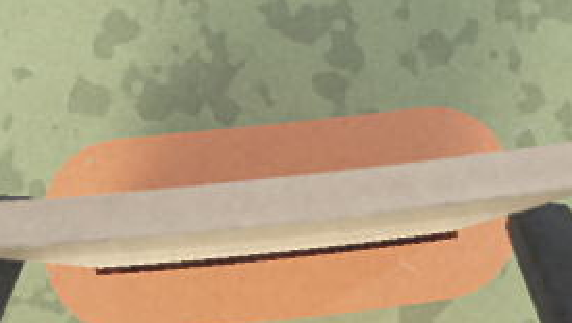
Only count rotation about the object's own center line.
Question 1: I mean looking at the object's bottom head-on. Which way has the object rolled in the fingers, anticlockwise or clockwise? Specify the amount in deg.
6.7 degrees clockwise

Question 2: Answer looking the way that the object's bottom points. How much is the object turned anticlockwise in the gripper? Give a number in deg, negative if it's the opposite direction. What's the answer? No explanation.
6.7

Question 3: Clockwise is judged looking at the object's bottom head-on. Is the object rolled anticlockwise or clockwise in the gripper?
clockwise

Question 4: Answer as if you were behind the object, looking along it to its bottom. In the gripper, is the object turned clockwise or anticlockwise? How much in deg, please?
6.7 degrees anticlockwise
